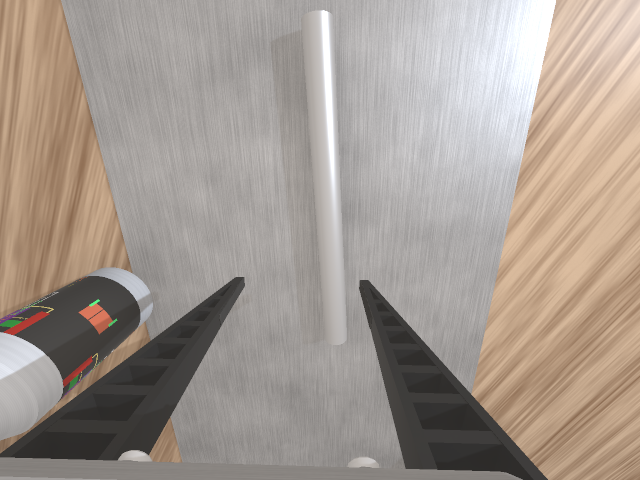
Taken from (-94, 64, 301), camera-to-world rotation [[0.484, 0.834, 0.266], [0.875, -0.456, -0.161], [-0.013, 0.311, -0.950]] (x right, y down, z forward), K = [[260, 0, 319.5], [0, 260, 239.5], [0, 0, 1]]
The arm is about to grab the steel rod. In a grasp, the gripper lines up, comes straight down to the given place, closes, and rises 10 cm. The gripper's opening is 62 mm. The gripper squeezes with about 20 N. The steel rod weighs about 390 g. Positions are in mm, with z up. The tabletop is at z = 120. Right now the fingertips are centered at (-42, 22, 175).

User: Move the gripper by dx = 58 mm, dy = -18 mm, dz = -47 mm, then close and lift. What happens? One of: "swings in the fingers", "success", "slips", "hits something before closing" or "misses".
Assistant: swings in the fingers
